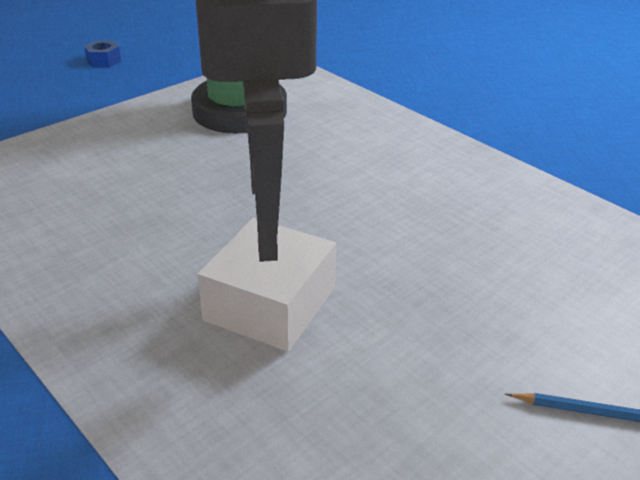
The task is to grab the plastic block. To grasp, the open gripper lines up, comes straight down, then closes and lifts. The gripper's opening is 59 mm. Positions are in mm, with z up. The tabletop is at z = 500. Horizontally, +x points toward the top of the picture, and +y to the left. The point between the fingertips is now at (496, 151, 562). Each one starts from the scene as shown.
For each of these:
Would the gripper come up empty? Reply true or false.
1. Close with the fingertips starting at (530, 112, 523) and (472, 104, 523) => true
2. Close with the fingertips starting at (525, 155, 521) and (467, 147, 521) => true
